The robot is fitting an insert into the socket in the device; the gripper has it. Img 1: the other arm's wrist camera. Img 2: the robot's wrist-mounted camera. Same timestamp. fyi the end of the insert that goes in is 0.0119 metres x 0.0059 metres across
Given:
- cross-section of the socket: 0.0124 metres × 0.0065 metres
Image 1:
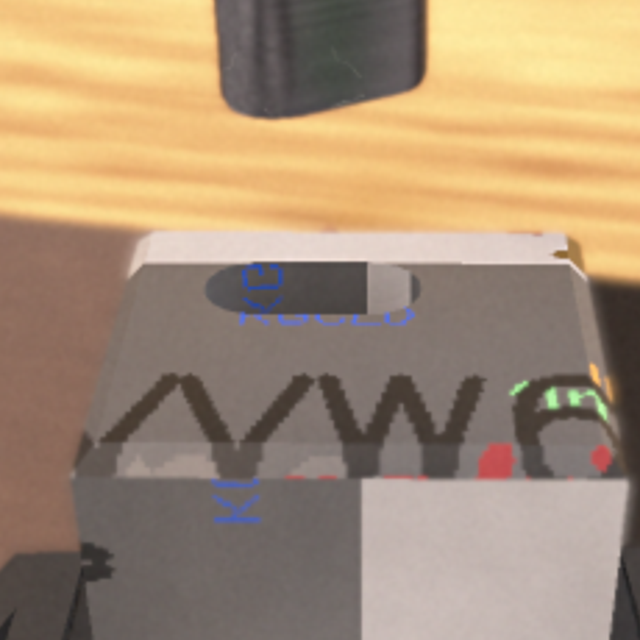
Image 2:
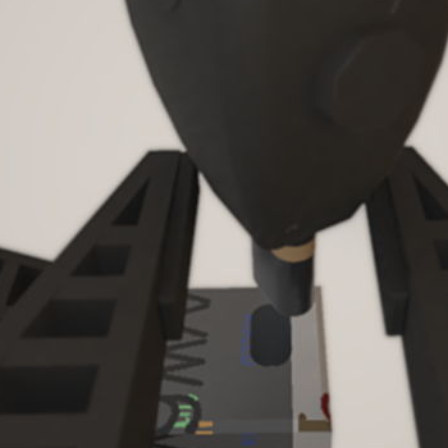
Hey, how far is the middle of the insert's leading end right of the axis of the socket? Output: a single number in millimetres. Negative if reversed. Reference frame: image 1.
1.0

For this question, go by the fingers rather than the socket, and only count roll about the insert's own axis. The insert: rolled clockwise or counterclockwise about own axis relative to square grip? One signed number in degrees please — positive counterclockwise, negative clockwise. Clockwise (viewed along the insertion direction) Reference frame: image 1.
30

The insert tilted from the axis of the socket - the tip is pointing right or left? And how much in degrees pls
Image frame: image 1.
Right, 1°

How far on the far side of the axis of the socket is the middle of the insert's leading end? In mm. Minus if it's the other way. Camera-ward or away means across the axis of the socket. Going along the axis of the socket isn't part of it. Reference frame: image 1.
1.9

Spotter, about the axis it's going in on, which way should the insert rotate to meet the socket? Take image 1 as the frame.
Clockwise

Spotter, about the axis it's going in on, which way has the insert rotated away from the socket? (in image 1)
Counterclockwise

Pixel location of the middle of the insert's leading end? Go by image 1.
(325,89)

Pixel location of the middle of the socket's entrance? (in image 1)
(312,287)

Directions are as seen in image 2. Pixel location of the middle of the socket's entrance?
(270,334)

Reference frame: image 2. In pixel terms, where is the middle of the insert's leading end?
(282,289)

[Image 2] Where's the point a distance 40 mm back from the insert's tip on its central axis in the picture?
(279,34)

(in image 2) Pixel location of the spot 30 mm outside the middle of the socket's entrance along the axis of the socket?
(265,180)

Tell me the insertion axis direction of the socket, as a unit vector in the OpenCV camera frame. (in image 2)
[0.01, 0.80, 0.60]

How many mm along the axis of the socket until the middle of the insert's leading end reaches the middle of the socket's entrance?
10.7 mm

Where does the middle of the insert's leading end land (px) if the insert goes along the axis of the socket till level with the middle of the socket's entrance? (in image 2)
(283,338)

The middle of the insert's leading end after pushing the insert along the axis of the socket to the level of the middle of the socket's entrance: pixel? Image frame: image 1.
(329,271)

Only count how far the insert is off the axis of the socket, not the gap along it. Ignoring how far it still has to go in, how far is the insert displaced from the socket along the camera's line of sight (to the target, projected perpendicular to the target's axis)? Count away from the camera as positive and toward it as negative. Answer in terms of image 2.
-0.9 mm

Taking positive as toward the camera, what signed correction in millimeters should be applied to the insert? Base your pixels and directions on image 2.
-0.9 mm

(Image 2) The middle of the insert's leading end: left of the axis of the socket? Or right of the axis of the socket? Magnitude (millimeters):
Right, 1.9 mm

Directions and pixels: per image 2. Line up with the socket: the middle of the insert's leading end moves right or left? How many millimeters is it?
Left, 1.9 mm
